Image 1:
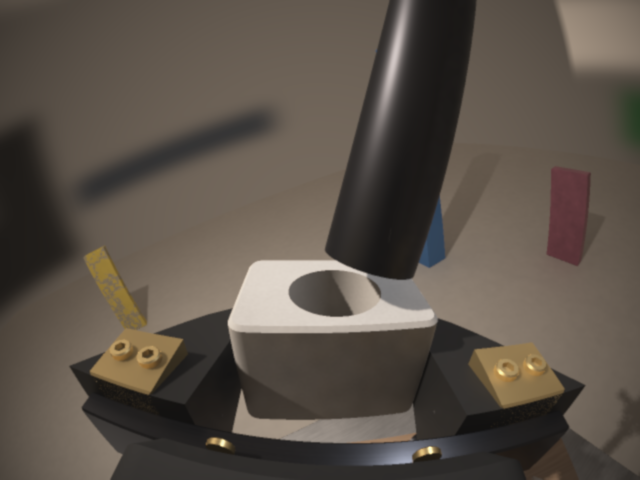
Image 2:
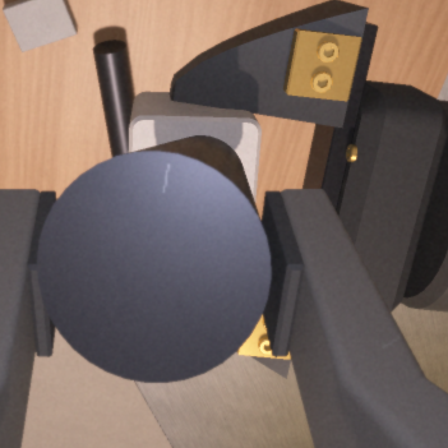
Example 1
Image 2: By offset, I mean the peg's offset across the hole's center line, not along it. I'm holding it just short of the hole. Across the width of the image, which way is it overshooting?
To the right.
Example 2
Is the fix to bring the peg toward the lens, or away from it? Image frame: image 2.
Away from the lens, 8.4 mm.
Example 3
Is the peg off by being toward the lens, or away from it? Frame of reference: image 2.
Toward the lens, 8.4 mm.
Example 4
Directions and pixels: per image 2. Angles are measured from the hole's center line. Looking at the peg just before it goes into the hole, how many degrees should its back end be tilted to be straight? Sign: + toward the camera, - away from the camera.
-15°
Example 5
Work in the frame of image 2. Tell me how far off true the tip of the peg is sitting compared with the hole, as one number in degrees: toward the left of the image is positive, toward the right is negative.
-3°
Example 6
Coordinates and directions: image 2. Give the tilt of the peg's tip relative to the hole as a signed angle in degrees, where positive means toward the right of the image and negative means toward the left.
+3°
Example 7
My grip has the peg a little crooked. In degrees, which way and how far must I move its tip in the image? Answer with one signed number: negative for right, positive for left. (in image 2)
3°
